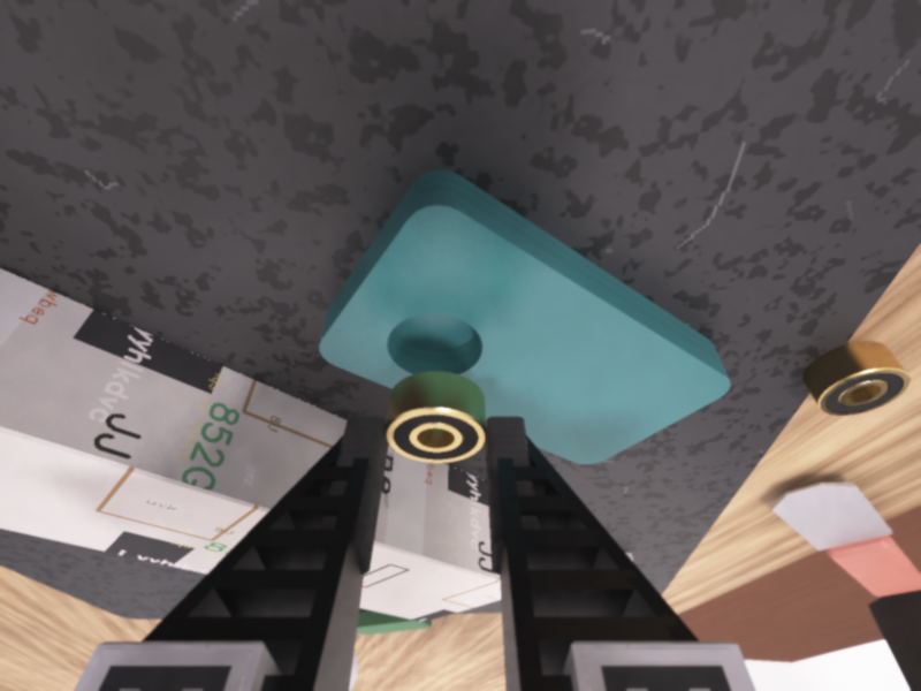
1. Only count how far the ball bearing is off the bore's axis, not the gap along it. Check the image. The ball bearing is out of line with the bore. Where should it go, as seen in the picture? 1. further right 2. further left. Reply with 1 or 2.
2
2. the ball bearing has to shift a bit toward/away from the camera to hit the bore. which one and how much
toward, 3.4 mm
